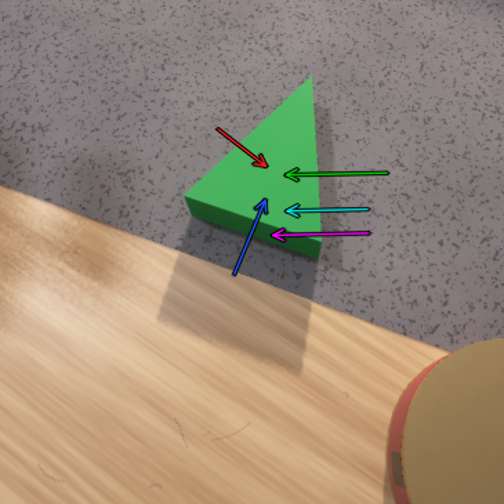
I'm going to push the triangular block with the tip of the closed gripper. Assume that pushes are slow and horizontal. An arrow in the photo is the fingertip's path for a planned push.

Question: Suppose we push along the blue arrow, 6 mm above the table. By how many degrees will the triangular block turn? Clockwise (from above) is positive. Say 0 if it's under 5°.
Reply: 0

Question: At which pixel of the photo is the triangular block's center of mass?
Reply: [274, 176]
